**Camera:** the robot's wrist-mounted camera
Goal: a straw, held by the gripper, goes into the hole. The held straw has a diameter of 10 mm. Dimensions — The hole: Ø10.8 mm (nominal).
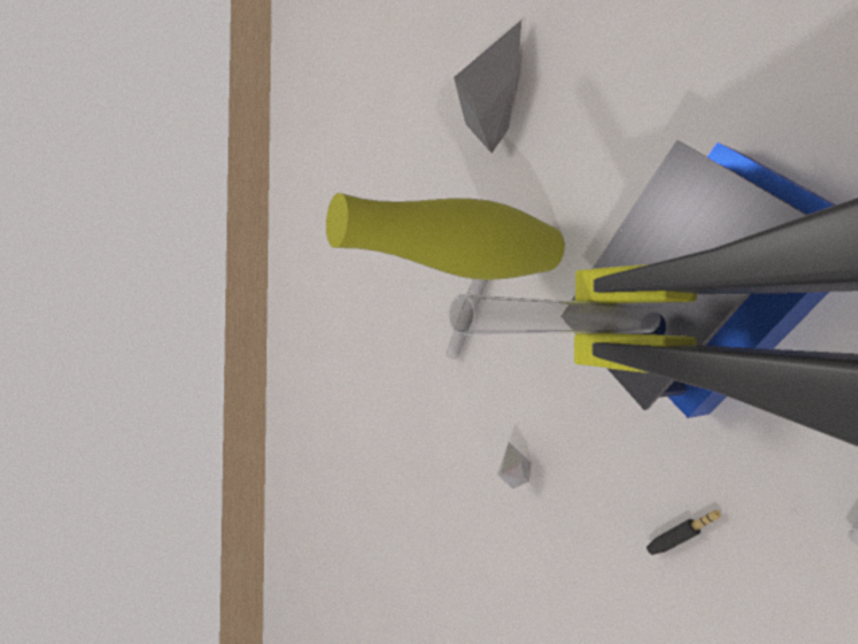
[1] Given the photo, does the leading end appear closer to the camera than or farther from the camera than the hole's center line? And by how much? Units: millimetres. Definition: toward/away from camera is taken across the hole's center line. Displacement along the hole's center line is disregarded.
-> Closer, 4 mm
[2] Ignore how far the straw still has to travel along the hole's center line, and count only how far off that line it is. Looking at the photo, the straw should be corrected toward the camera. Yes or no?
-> No
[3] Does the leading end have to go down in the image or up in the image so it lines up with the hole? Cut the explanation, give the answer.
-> Down
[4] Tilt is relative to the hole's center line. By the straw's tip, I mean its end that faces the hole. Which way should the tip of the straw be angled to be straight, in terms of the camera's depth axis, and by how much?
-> Toward the camera, 5°
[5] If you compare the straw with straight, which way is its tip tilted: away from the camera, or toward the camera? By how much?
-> Away from the camera, 5 degrees
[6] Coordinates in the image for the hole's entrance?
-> (653, 326)
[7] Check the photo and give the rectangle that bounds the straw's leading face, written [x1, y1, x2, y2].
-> [633, 304, 659, 332]
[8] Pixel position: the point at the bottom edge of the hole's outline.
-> (653, 340)
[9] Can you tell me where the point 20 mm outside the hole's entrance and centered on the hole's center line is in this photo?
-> (620, 325)
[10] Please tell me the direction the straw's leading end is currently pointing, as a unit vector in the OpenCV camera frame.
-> [0.77, 0.02, 0.64]
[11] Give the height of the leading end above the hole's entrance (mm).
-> 11 mm
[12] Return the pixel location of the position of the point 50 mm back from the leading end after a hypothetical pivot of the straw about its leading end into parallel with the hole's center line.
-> (549, 315)
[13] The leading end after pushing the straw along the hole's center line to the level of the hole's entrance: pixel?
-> (663, 319)
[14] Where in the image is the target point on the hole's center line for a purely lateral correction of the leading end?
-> (636, 325)
